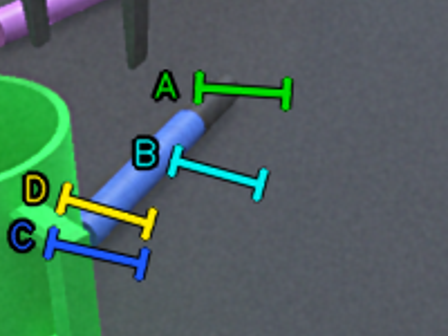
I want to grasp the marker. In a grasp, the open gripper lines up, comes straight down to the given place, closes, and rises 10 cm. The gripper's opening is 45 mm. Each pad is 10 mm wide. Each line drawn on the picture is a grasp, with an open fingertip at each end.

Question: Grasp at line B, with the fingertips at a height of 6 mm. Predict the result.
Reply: A finger hits the marker on the way in.
